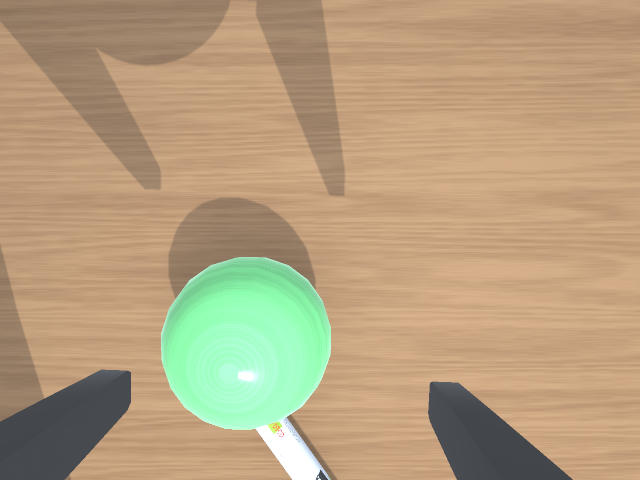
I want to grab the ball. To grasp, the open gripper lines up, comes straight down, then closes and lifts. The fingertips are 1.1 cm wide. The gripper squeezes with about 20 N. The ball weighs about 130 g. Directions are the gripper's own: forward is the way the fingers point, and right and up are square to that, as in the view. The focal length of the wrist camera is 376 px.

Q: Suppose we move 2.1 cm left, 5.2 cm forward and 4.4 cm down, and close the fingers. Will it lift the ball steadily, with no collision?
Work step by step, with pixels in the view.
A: Open fingertips: (145, 429) and (337, 436)
Their height above the table: 5.3 cm
Way in: clear.
The fingers overlap it by 0.6 cm from their tips.
They meet a corner or a slope.
That's too steep for friction to hold.
Answer: No.
